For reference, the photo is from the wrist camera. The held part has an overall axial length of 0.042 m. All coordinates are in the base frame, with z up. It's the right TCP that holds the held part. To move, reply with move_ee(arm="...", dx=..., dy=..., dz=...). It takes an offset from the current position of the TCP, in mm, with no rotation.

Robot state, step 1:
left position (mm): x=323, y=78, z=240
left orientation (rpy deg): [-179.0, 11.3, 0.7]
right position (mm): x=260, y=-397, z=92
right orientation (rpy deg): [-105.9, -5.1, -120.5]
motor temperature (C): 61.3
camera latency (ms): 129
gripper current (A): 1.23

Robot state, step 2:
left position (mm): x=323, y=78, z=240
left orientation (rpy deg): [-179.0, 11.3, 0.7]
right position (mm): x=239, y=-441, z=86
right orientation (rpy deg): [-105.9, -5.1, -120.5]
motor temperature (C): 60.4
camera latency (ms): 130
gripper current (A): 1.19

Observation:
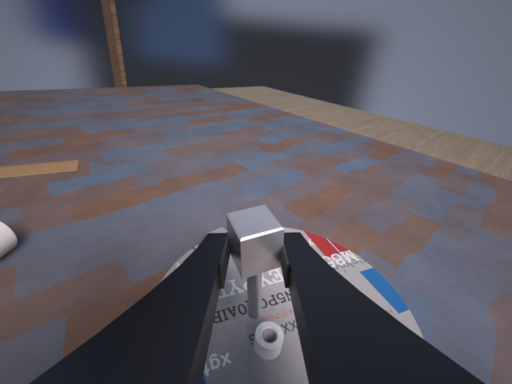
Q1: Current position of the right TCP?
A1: x=239, y=-441, z=86
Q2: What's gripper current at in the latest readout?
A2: 1.19 A
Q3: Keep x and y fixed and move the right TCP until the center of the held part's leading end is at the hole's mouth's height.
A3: move_ee(arm="right", dx=0, dy=0, dz=-11)
